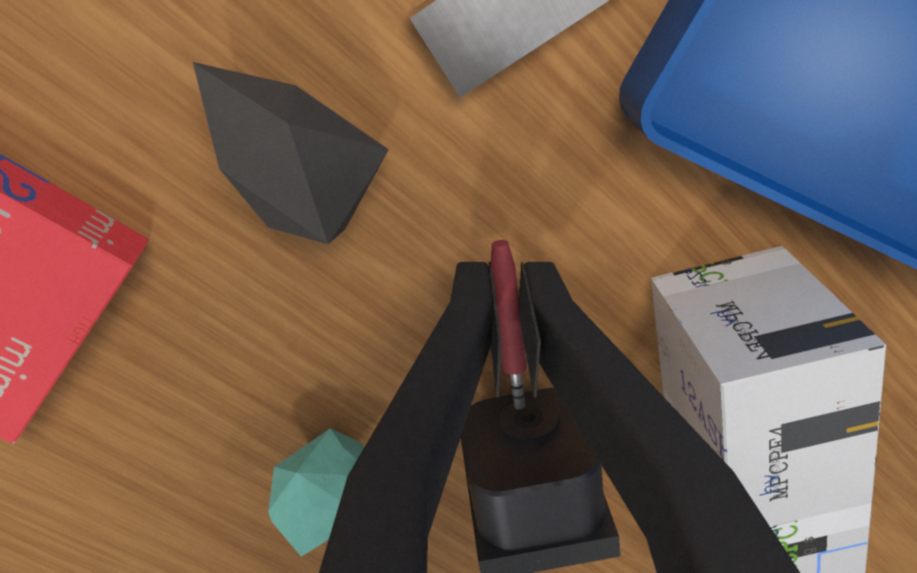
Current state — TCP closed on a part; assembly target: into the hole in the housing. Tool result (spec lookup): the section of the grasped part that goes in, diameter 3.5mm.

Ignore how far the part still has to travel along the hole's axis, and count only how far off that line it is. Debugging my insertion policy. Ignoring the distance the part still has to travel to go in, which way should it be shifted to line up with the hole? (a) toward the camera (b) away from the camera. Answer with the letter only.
a
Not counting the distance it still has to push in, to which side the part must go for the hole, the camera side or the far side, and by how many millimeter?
To the camera side, 2.6 mm.
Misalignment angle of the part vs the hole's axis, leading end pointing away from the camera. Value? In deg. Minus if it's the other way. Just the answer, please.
-3
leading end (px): (519, 407)
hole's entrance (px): (528, 417)
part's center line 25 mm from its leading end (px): (511, 336)
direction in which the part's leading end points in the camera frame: [0.14, 0.88, 0.46]
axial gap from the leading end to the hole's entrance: 2.4 mm
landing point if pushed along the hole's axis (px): (520, 413)
